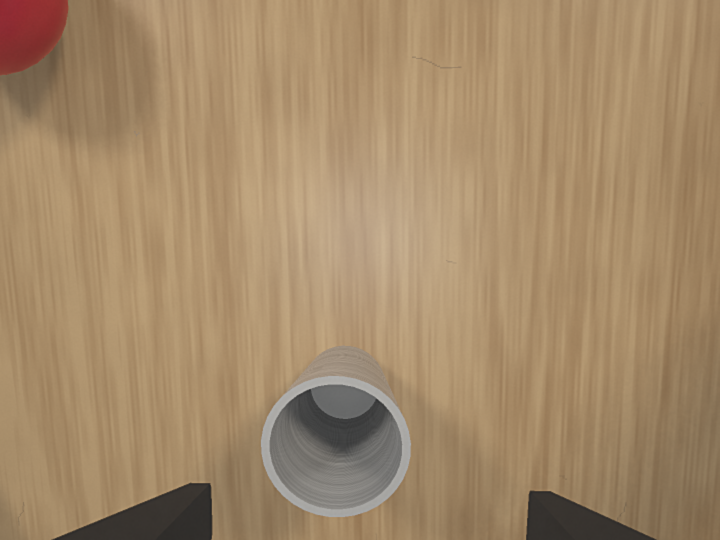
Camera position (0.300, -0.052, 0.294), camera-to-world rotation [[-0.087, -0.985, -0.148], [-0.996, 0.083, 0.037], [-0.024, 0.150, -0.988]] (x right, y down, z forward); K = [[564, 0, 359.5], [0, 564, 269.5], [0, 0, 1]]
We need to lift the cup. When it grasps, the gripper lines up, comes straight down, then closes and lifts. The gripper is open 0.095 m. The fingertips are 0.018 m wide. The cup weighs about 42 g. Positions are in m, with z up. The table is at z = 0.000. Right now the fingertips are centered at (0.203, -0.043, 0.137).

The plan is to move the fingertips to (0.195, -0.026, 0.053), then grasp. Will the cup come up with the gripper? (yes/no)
yes
